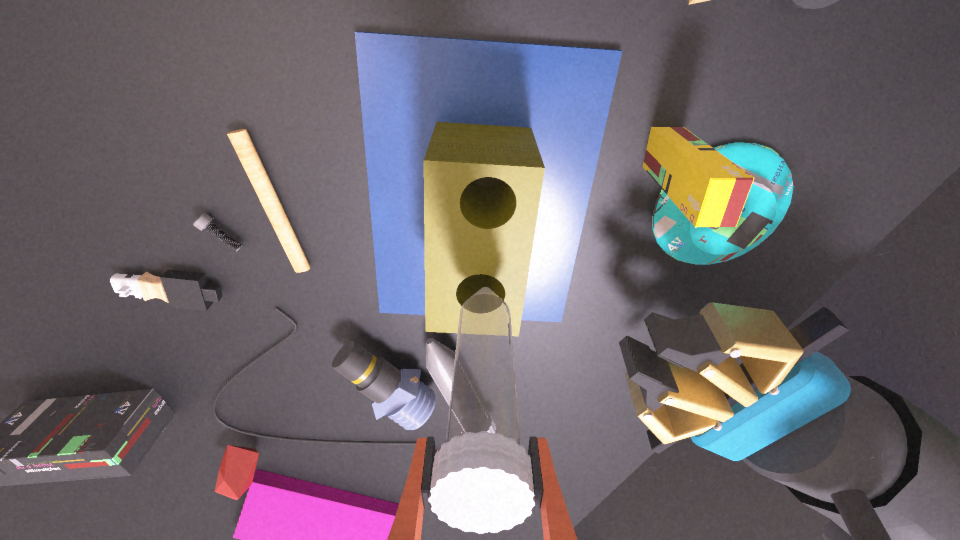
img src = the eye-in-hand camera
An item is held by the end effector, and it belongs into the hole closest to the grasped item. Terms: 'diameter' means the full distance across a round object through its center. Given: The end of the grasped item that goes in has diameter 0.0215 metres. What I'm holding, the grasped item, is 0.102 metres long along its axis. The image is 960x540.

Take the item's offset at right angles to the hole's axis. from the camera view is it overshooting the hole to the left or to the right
to the right

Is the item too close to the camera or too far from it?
Too close

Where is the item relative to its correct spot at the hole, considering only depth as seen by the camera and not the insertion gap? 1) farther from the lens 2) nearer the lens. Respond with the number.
2

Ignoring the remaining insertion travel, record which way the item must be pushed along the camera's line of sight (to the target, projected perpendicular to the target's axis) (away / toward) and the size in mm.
Away, 3.1 mm

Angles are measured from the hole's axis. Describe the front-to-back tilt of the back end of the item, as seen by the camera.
Leaning toward the camera

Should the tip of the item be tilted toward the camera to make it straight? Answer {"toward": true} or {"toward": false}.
{"toward": true}
